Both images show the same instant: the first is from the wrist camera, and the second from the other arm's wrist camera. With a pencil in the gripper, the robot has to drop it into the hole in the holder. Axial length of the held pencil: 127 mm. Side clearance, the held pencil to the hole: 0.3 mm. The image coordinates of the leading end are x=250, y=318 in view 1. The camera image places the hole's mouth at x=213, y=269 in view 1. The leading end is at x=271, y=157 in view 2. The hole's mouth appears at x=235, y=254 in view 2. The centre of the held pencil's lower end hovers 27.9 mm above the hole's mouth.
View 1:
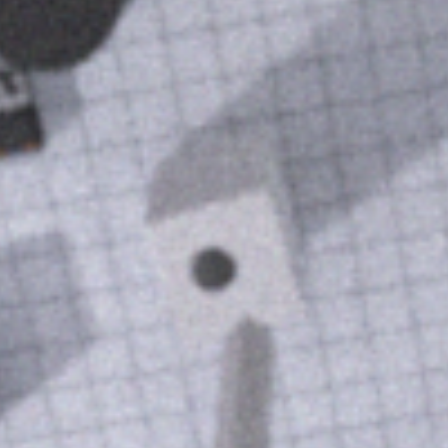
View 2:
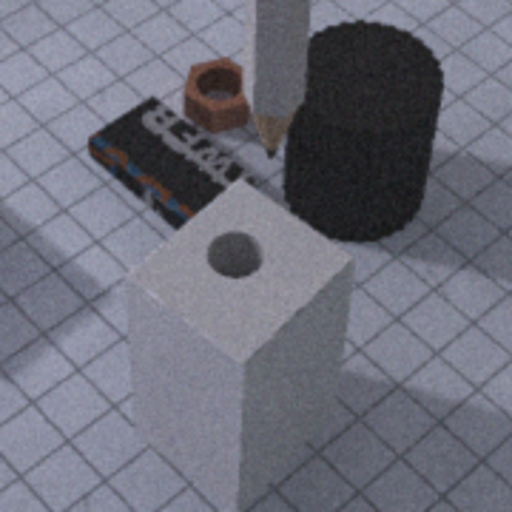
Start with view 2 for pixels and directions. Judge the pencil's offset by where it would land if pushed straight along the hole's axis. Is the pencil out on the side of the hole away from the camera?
No

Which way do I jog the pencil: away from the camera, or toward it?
away
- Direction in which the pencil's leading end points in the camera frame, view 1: [0.03, -0.30, 0.95]
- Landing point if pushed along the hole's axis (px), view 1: x=250, y=266
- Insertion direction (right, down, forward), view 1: [0.02, -0.30, 0.95]
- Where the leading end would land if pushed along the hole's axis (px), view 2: x=263, y=283
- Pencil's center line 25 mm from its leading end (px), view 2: x=277, y=14
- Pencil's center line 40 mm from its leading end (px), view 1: x=244, y=414

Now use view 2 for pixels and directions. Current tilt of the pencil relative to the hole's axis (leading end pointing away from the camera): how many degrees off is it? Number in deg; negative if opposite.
-1
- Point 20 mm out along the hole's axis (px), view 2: x=238, y=165

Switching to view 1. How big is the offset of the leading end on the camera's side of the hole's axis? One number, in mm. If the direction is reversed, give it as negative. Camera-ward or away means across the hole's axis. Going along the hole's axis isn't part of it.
+1.0

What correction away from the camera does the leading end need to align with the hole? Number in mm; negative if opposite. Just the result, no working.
+1.0

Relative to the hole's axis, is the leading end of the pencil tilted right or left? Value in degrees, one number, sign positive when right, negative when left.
+1
